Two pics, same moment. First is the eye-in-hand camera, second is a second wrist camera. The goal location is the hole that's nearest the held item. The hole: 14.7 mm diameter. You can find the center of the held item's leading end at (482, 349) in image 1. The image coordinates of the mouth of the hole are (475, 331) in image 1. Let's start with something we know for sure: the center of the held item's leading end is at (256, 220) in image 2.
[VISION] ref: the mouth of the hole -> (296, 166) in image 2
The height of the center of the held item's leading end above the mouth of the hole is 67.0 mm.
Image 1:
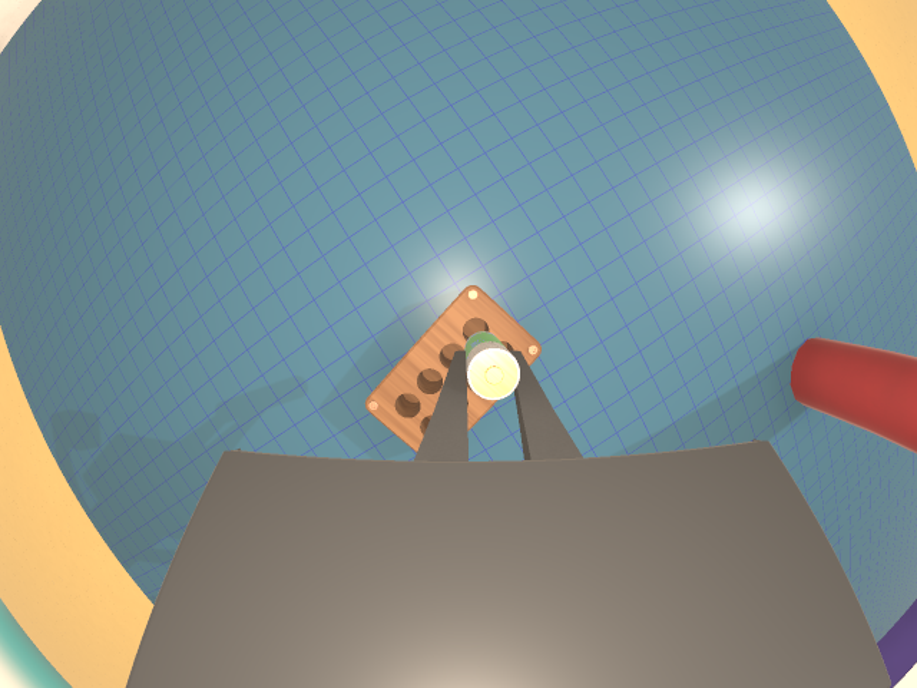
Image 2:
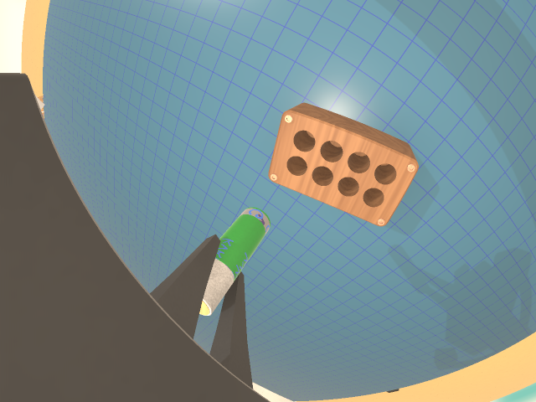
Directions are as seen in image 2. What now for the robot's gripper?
Shift the held item 1.0 mm to the left. Then slide it straight in.
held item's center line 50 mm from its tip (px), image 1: (493, 374)
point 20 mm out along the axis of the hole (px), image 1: (477, 334)
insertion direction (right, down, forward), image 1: [0.00, -0.12, 0.99]
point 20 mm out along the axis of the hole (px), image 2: (287, 178)
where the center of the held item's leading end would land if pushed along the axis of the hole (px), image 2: (298, 165)
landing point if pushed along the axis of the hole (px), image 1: (475, 333)
